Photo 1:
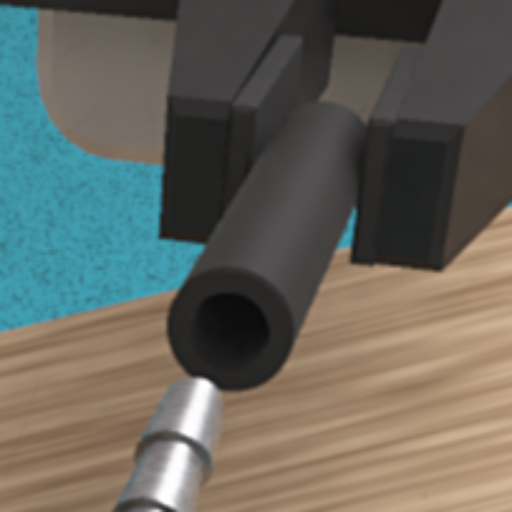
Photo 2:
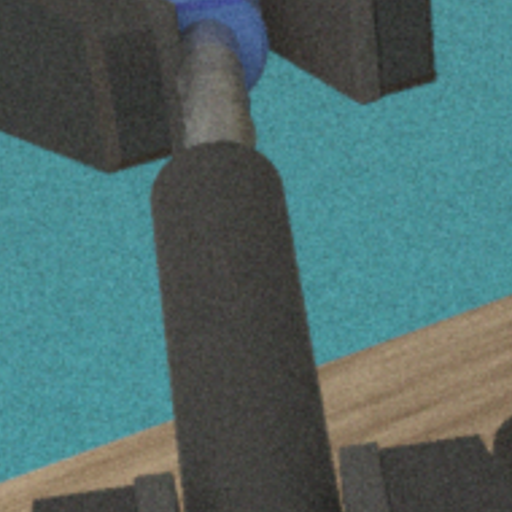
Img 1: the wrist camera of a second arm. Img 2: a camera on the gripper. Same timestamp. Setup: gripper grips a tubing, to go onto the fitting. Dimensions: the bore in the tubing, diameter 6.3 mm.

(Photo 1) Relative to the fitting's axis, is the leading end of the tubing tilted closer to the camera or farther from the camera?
closer
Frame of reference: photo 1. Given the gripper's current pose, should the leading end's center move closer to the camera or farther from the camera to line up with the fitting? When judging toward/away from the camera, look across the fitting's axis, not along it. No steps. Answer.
farther
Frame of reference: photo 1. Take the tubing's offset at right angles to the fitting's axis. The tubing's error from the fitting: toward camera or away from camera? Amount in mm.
Toward camera, 1.1 mm.
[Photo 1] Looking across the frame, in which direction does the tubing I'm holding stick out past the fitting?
To the right.
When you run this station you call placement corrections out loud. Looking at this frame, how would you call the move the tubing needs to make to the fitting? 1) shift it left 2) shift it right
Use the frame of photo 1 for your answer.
1
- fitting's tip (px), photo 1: [194, 402]
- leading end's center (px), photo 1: [228, 332]
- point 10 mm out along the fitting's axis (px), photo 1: [223, 321]
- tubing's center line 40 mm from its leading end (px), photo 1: [311, 174]
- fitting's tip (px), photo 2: [225, 168]
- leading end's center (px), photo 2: [217, 195]
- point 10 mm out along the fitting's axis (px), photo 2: [232, 217]
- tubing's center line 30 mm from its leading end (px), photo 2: [258, 480]
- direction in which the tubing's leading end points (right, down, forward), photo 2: [-0.11, -0.79, 0.61]
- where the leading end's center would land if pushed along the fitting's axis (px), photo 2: [211, 158]
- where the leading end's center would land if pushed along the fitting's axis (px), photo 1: [206, 395]
